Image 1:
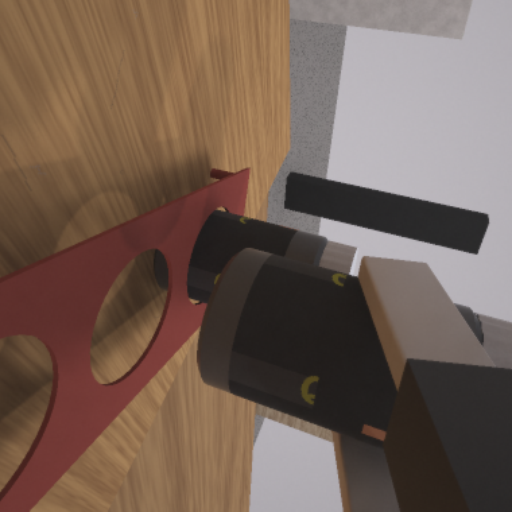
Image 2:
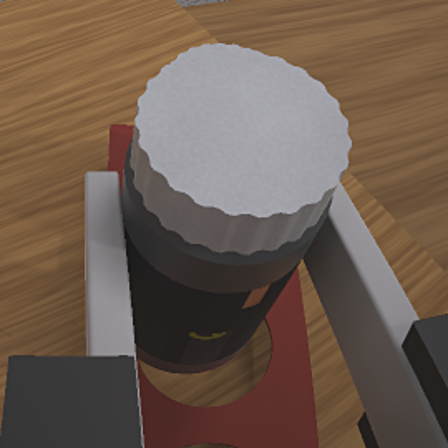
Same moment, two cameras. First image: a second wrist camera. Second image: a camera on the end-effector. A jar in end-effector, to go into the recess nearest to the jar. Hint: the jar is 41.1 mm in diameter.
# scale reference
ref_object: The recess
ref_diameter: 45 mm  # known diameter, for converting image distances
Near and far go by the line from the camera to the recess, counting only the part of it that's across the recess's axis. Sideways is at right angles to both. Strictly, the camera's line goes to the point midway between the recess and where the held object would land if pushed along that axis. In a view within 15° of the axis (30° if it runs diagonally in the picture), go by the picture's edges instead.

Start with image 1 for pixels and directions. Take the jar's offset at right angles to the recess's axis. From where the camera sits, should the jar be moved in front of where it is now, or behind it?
behind
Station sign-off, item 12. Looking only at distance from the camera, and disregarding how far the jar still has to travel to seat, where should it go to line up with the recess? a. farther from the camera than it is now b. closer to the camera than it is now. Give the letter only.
a
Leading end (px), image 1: x=225, y=312
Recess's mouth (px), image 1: x=137, y=314
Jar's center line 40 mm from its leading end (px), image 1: x=356, y=353
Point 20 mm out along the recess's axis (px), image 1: x=191, y=333
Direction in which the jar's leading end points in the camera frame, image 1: [-0.94, -0.22, 0.26]
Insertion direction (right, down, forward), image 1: [-0.94, -0.22, 0.26]
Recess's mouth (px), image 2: x=205, y=342
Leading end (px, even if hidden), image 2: x=183, y=307
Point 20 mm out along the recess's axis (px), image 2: x=217, y=319
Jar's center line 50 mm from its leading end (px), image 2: x=216, y=214
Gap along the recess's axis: 3.09 cm
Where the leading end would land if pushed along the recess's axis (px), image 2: x=169, y=344
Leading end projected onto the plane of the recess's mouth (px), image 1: x=138, y=284
